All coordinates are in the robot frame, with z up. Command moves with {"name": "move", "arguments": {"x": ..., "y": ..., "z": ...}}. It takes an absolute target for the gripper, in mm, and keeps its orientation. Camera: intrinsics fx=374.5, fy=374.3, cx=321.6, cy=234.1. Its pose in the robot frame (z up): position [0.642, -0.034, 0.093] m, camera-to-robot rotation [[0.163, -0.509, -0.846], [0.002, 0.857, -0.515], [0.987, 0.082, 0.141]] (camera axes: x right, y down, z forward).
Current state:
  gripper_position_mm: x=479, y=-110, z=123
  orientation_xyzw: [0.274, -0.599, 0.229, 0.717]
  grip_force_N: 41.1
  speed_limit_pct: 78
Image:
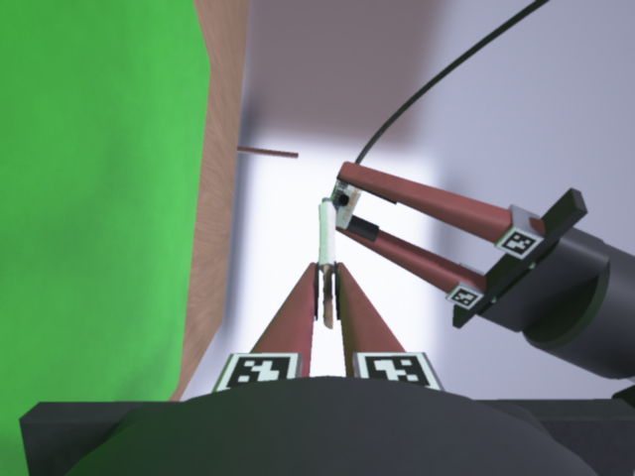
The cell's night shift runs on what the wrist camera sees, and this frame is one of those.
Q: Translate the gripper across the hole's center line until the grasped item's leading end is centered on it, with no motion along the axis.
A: {"name": "move", "arguments": {"x": 478, "y": -108, "z": 132}}
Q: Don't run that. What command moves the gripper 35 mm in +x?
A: {"name": "move", "arguments": {"x": 514, "y": -110, "z": 123}}
